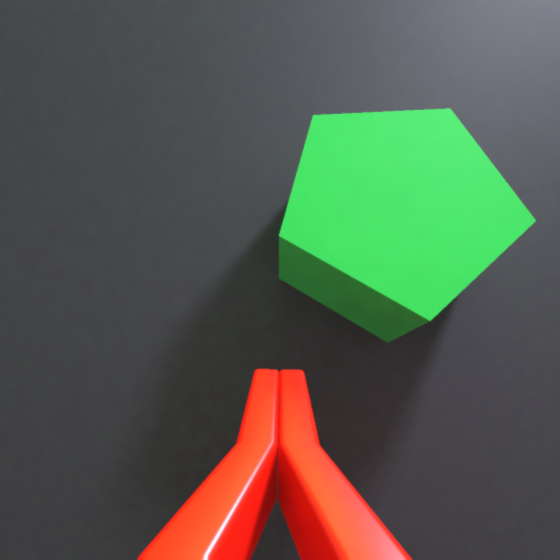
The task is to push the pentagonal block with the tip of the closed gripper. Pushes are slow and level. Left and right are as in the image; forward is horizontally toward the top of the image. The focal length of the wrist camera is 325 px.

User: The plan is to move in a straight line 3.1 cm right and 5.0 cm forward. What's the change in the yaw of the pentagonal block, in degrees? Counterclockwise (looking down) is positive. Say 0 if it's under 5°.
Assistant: 0
